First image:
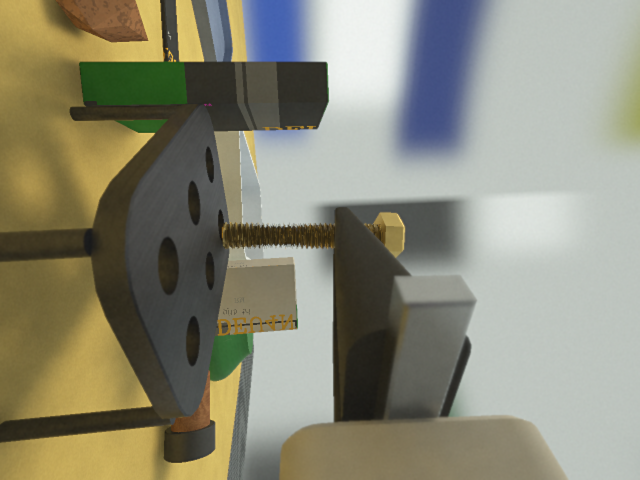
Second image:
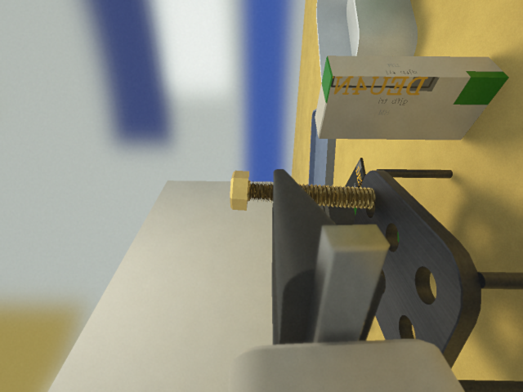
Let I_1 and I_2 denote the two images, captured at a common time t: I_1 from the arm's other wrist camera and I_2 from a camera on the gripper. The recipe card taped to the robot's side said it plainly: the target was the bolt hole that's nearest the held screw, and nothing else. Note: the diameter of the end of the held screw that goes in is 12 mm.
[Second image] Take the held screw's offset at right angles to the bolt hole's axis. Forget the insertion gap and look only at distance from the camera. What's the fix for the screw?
Move it away from the camera.
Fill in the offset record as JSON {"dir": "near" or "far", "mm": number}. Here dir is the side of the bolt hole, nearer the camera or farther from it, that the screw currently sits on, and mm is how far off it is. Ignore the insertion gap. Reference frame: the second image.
{"dir": "near", "mm": 2.7}
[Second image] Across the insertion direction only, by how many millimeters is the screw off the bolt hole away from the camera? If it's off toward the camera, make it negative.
-2.7 mm
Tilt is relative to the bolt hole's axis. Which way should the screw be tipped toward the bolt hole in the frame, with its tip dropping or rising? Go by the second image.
rising
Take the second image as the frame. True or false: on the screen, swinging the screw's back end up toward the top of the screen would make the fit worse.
True
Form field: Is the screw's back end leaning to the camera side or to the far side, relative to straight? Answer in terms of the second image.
The back end leans 2° to the camera side.
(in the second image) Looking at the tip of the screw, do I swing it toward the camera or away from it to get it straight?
Toward
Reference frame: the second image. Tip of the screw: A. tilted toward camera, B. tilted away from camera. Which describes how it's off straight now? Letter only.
B
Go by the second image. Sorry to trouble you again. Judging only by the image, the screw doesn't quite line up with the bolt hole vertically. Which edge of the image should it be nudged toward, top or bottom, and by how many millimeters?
Bottom, 4.2 mm
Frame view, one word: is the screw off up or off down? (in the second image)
up
